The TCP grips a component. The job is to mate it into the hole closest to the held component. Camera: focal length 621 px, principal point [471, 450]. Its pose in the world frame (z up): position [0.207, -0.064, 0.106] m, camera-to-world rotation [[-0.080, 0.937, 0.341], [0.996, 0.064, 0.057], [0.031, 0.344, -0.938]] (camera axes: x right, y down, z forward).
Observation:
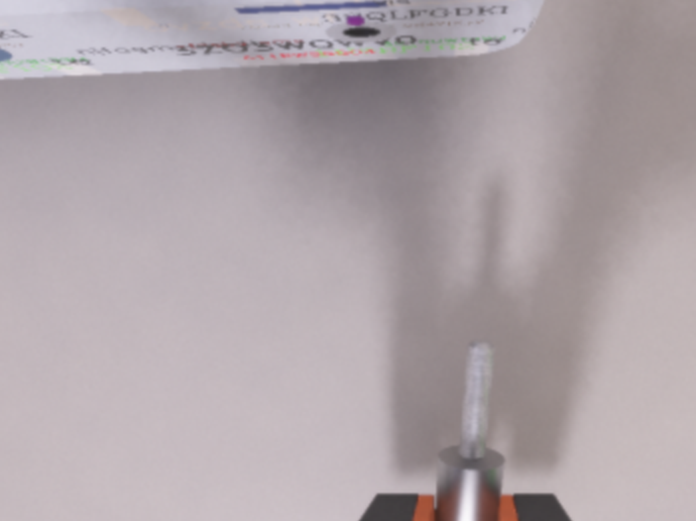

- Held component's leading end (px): [481, 341]
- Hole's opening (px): [361, 32]
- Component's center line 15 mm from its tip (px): [473, 438]
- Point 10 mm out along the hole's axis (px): [371, 130]
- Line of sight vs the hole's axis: 76 degrees
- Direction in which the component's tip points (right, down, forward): [0.08, -0.93, -0.36]
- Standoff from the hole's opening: 37 mm
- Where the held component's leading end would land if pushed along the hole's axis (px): [468, 41]

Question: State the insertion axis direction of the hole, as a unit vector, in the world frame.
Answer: [-0.99, -0.13, 0.00]

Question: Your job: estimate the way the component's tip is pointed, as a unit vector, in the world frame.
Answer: [-1.00, 0.00, 0.03]

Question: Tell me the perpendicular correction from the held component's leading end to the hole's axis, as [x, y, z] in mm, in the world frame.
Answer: [1.6, -12.2, 6.0]

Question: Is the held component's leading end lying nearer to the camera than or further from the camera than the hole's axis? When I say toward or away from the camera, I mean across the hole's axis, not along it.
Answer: Further

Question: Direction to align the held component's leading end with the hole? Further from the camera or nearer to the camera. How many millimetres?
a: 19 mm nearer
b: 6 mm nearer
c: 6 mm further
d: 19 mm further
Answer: b

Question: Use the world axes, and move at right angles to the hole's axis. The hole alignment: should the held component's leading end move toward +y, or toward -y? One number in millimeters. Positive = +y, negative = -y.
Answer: -12

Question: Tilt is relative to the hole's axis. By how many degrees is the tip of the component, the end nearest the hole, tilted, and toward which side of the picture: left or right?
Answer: 7° to the right
